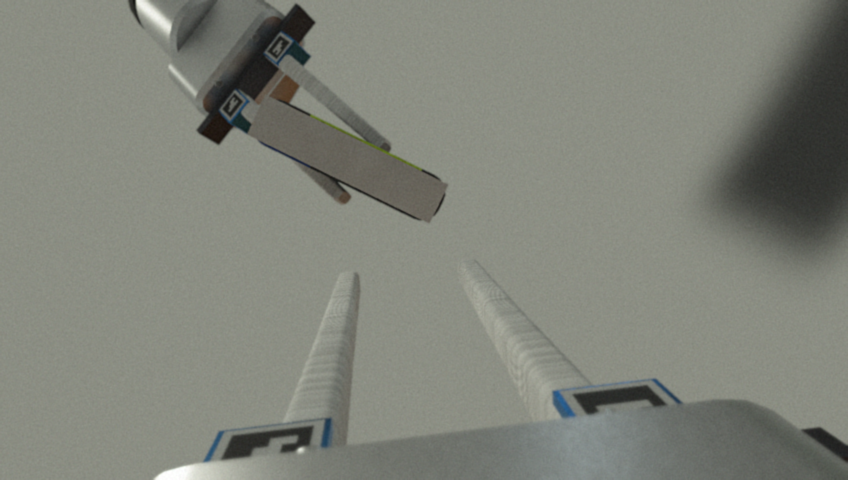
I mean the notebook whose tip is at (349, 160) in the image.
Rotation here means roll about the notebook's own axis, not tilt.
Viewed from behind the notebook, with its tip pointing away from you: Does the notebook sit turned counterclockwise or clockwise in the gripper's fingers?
Clockwise

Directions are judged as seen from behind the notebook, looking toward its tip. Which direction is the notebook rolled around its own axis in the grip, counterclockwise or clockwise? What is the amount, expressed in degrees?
14° clockwise

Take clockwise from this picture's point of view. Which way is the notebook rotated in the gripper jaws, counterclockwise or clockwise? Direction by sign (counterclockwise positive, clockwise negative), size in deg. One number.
14
